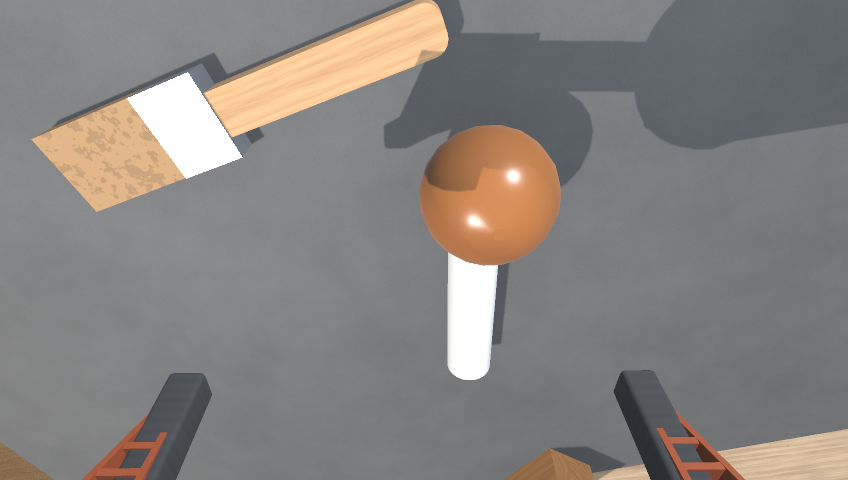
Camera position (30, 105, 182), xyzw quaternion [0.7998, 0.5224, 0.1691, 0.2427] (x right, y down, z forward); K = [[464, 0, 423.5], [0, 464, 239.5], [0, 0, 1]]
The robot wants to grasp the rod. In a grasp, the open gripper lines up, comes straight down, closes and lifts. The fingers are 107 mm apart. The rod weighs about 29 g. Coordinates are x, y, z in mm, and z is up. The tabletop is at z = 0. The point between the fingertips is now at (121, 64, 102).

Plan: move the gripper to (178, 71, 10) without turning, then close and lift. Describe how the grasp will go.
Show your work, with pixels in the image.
Open fingertips: (364, 293) and (583, 293)
Their height above the table: 10 mm
Way in: clear.
The fingers overlap it by 13 mm from their tips.
Width at the pads: 22 mm
Once gripped, the pads press on it head-on.
Weight: about 29 g
Center of mass: (470, 310), 10 mm horizontally from the middle of where it's gripped
The pads can hold that.
Answer: It's held firmly, and lifts cleanly.

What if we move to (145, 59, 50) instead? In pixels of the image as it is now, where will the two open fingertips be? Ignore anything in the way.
(288, 311) and (565, 311)

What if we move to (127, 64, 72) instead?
(255, 317) and (586, 316)

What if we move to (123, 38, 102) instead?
(135, 414) and (522, 411)

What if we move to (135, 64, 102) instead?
(241, 413) and (624, 410)
